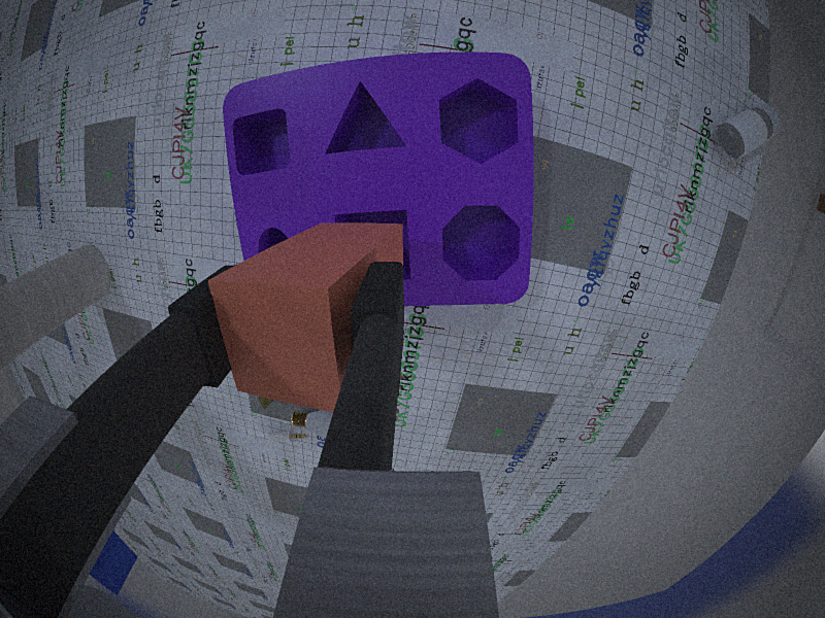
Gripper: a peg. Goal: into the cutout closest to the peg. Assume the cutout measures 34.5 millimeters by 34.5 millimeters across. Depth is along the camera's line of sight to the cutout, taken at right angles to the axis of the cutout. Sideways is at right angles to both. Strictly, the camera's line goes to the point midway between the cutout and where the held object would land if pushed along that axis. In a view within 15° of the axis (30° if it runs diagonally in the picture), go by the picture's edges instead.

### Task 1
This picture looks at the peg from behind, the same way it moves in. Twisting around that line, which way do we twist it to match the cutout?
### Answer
Counterclockwise.
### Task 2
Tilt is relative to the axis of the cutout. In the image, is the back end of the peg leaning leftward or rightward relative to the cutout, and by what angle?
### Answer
Leftward, 7°
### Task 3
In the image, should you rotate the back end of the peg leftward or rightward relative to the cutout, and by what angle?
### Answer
Rightward, 7°
